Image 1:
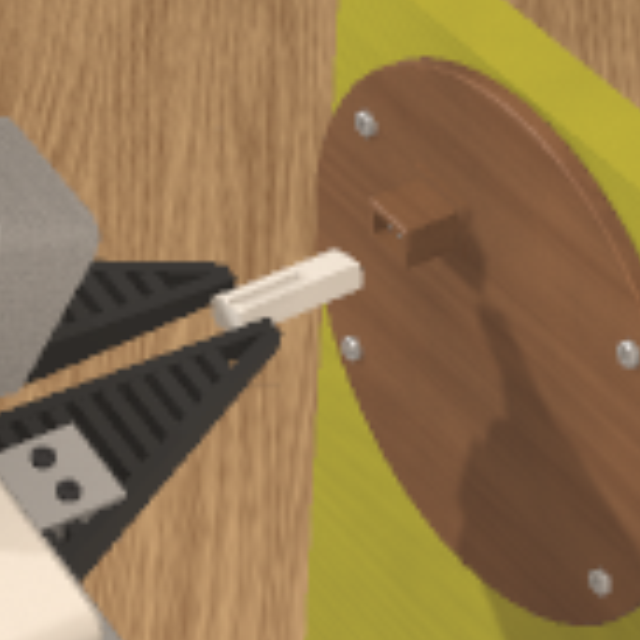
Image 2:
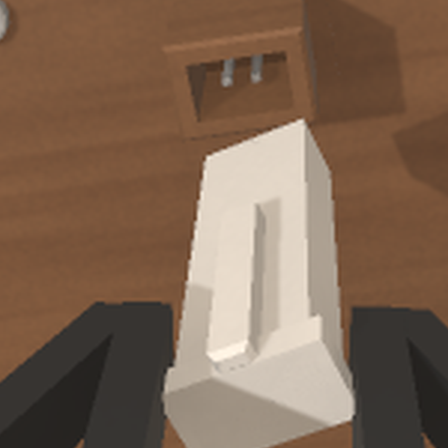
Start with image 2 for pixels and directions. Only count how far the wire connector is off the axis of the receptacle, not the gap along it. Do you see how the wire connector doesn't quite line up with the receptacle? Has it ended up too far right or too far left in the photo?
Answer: It's ended up too far right.
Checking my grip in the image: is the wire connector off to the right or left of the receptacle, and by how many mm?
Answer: Right, 2.6 mm
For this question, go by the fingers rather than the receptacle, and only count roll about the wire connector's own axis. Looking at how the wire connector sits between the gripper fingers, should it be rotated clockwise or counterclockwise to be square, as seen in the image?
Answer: Clockwise
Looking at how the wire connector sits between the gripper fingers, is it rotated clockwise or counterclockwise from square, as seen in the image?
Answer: Counterclockwise
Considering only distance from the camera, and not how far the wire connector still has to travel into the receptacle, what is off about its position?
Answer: It is too far from the camera
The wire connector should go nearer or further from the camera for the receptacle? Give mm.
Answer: Nearer, 1.7 mm.
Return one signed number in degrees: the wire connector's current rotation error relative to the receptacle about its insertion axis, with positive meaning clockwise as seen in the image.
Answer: -15
